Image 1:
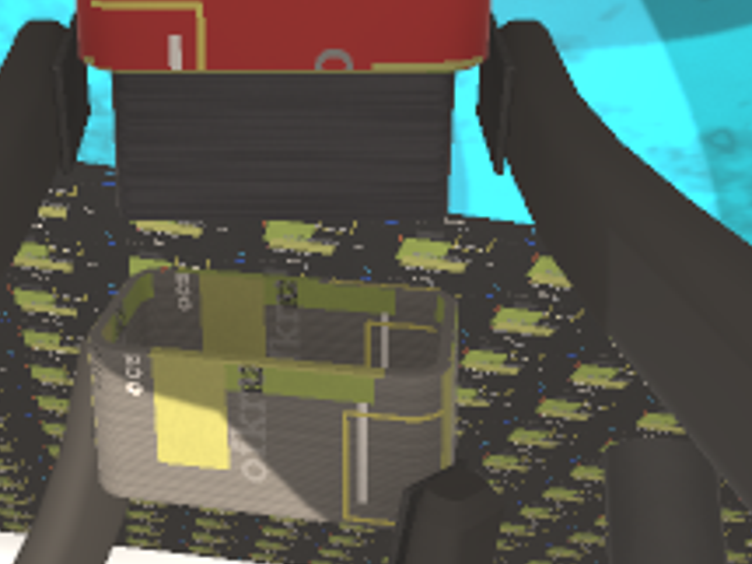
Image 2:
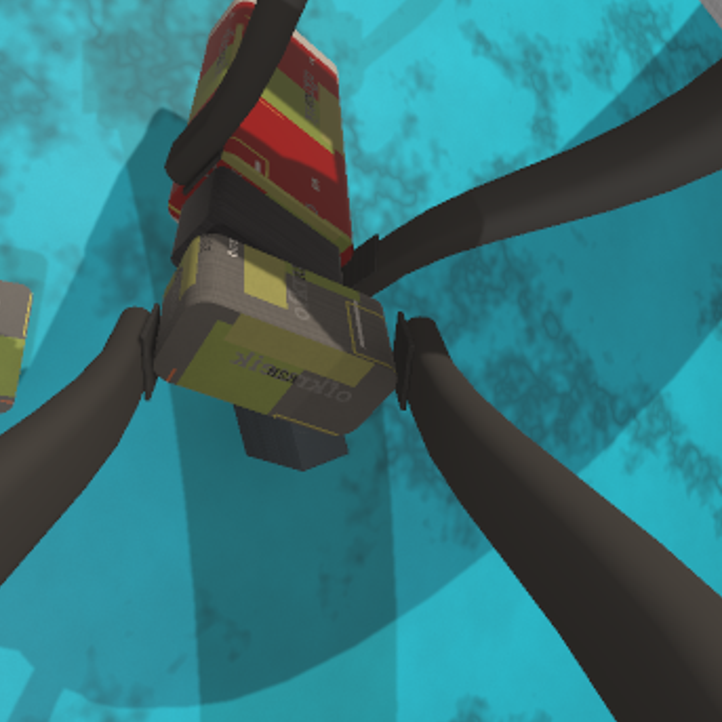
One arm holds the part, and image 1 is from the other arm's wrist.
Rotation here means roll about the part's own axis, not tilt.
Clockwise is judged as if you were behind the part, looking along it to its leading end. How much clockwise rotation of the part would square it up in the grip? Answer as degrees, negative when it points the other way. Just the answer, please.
-27
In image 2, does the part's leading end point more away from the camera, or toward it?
Away
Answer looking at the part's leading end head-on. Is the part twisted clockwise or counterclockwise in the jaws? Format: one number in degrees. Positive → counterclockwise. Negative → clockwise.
27
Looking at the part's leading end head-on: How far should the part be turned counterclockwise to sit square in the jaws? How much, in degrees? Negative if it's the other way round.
-27
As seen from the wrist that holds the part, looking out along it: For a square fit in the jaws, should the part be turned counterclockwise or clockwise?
Counterclockwise
